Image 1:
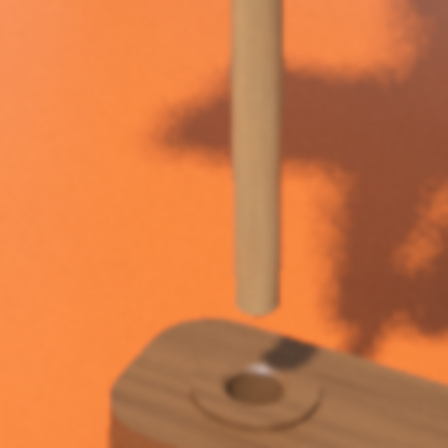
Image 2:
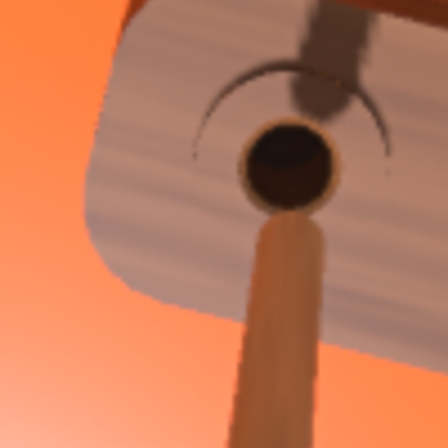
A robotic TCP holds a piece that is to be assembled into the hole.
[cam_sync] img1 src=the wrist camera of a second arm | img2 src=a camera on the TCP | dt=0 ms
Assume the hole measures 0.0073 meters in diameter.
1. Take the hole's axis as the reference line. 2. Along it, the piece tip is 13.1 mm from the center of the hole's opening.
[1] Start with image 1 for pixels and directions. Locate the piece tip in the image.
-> (257, 306)
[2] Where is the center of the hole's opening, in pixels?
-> (255, 384)
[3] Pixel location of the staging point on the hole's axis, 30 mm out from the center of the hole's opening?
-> (276, 165)
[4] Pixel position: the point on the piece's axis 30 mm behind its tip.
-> (257, 72)
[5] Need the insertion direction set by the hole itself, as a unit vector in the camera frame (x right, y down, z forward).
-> [-0.07, 0.83, 0.56]
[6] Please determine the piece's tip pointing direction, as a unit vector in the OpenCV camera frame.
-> [0.02, 0.78, 0.62]
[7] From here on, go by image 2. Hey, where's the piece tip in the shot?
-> (291, 241)
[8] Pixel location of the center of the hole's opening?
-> (289, 168)
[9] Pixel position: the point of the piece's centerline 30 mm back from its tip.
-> (274, 399)
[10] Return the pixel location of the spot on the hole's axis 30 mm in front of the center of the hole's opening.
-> (305, 265)
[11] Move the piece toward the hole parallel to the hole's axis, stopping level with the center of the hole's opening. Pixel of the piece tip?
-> (285, 201)
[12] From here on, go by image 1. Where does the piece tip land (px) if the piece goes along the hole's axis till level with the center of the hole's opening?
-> (249, 397)
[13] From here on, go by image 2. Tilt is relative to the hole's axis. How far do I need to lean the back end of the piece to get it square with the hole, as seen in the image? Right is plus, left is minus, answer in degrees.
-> 4°
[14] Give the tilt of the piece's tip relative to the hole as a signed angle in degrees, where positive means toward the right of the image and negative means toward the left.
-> +4°
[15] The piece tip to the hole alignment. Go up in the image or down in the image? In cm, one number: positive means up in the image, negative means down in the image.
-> +0.27
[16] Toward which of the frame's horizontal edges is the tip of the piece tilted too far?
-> Toward the top edge
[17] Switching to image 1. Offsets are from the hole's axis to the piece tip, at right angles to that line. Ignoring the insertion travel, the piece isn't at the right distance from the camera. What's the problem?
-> It's too close to the camera.
